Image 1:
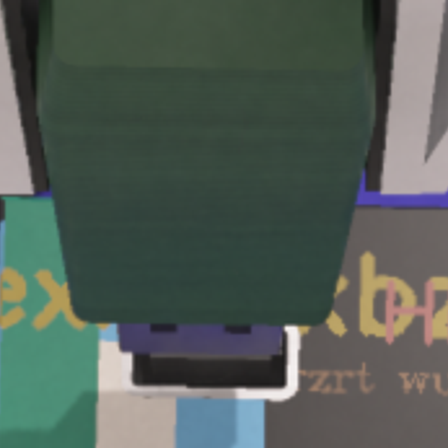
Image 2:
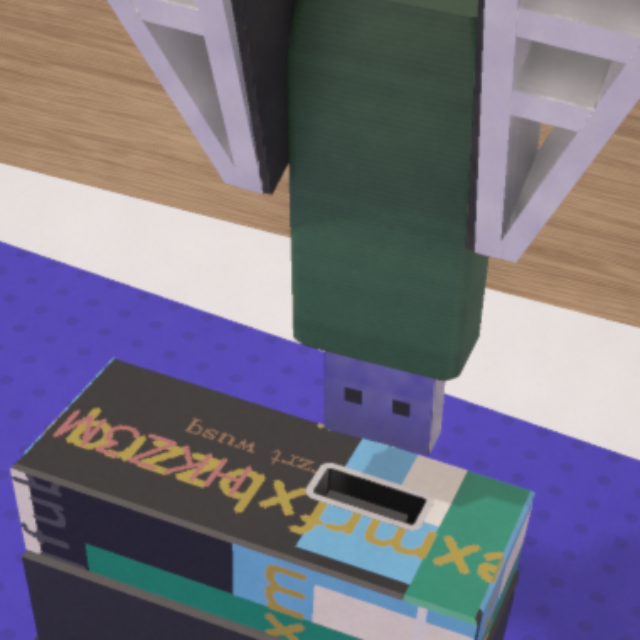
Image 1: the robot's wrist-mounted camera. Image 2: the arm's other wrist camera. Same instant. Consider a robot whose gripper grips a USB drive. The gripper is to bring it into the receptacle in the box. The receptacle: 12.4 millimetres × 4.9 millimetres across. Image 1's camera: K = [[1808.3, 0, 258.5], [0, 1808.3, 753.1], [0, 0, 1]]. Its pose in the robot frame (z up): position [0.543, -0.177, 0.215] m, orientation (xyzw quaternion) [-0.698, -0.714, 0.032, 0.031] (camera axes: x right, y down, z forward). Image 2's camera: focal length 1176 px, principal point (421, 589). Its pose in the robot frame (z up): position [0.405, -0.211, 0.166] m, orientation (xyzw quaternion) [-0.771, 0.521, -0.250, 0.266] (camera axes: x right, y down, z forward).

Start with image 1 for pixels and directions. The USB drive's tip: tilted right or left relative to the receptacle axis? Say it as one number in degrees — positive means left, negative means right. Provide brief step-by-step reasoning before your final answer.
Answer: Tip at (200, 325)
30 mm back along its center line: (204, 144)
If it were straight, that would be at (183, 156)
The difference has a component of 22.9 px right
At about 17.33 px/mm, that's 22.9 / 17.33 = 1.3 mm
Its upper end leans asin(1.3 / 30) = 2° that way, so its tip points left
Answer: 2
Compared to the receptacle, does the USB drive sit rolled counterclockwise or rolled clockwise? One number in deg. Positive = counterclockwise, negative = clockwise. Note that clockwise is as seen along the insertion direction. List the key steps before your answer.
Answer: Across its tip, its midline runs from (119, 324) to (280, 326)
Matched to the receptacle, that would run from (119, 322) to (280, 328)
So it's rolled about 1° counterclockwise
Answer: 1
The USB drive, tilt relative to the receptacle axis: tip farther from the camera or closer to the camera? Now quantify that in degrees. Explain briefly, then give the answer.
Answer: If it were straight, the USB drive would be seen about 19° from end-on
It's seen about 20° from end-on
Its upper end leans 20 - 19 = 1° farther from the camera, so its tip points closer to the camera
Answer: 1° closer
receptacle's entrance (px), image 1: (210, 358)
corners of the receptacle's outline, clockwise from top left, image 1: (132, 326), (288, 329), (287, 390), (131, 386)
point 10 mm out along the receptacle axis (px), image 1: (206, 316)
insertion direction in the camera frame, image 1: [0.00, 0.09, 1.00]
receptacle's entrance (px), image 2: (370, 496)
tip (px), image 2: (382, 431)
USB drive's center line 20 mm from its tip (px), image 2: (390, 271)
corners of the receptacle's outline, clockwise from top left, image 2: (327, 467), (428, 499), (413, 526), (311, 493)
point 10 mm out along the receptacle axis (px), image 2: (377, 428)
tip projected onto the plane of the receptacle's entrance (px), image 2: (375, 494)
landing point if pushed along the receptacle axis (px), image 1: (203, 364)
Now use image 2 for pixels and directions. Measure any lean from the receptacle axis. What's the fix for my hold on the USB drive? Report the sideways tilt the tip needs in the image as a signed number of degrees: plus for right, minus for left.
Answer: -3°
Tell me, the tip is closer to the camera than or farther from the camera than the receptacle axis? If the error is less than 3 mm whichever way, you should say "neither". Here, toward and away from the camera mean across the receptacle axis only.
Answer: neither
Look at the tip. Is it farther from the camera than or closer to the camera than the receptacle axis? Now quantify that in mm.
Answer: 0.4 mm farther
